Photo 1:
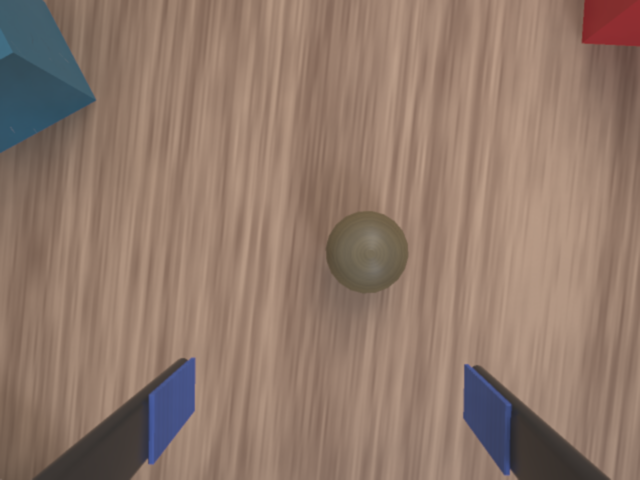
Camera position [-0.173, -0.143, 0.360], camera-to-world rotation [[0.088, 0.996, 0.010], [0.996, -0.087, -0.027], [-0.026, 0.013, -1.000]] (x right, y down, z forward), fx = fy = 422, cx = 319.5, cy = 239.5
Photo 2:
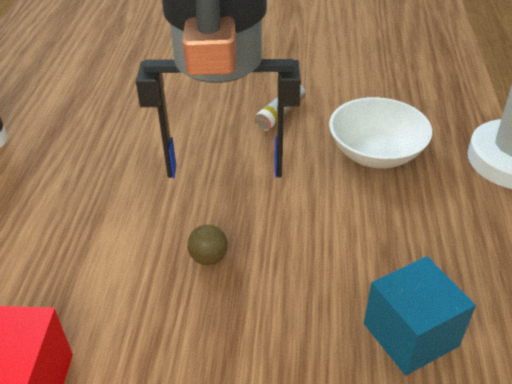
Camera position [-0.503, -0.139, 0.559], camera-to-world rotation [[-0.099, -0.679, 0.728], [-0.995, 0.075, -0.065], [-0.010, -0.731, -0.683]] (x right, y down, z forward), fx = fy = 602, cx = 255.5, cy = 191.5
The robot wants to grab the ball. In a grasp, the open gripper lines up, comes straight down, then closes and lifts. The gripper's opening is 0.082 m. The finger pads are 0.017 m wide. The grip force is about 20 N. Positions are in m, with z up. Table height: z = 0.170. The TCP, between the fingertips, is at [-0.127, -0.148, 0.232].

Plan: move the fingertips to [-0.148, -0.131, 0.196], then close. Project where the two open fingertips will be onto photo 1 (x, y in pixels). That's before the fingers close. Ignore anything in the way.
[263, 293] and [474, 298]

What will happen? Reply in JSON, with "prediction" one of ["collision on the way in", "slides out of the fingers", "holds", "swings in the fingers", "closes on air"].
{"prediction": "slides out of the fingers"}
